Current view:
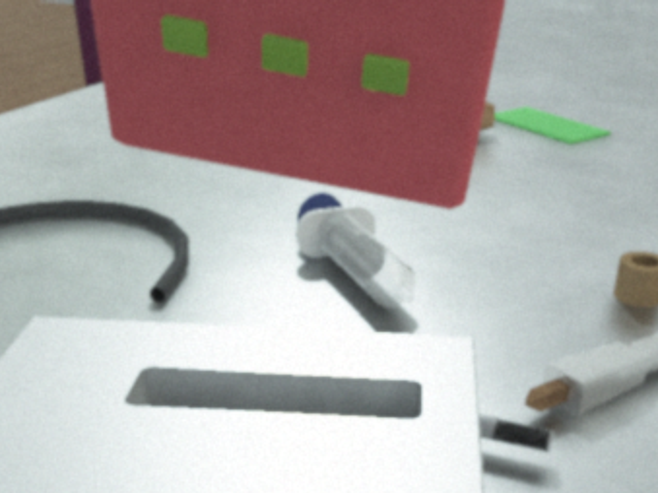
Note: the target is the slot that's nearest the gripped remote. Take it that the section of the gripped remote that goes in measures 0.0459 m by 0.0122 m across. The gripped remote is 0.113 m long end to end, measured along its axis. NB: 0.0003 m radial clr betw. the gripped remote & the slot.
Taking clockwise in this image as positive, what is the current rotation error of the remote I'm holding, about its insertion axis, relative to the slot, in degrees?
+6.5°
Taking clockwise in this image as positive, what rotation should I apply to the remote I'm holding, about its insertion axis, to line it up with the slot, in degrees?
-6.5°
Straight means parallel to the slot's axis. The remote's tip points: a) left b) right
a
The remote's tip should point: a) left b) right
b
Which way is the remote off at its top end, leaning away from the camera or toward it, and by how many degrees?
Toward the camera, 17.5°
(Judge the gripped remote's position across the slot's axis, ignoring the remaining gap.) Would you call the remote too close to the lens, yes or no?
Yes
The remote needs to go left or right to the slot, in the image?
Left
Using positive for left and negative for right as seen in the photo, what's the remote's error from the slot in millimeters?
-3.7 mm
